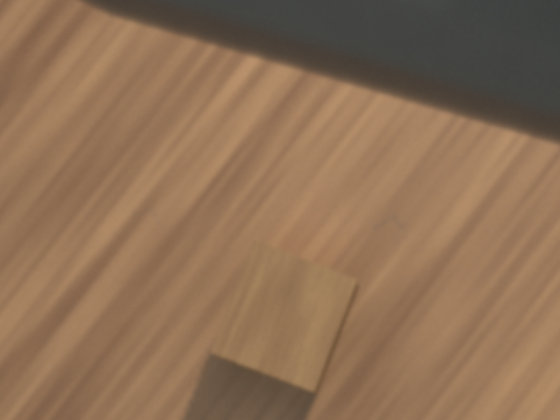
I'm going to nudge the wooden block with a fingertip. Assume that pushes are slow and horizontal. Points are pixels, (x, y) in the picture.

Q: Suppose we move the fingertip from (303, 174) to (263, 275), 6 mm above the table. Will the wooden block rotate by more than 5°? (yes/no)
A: yes

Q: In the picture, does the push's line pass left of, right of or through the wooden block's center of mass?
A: Left of it

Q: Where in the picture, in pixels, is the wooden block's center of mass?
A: (286, 319)

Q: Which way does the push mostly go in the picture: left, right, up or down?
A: down
